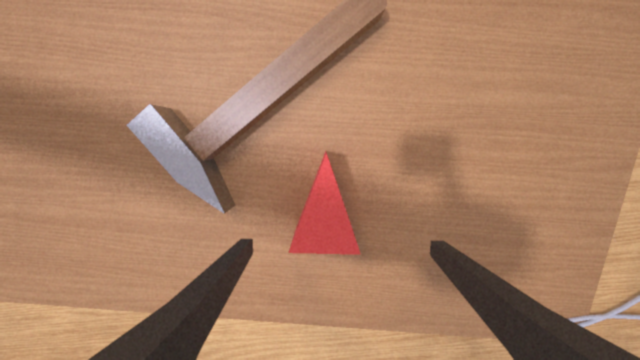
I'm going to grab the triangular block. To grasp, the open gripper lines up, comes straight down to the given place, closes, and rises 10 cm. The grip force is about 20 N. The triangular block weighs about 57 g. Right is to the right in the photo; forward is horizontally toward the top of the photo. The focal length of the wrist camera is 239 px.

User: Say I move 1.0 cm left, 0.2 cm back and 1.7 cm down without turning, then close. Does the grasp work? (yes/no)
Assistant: no

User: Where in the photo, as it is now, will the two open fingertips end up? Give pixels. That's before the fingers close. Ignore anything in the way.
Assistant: (244, 236) and (401, 237)

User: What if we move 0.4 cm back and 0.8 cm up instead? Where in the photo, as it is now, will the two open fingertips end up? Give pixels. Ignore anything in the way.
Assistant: (248, 260) and (436, 262)

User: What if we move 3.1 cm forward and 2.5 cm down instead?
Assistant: (262, 181) and (416, 182)

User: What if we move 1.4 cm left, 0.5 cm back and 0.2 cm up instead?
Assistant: (227, 255) and (405, 257)
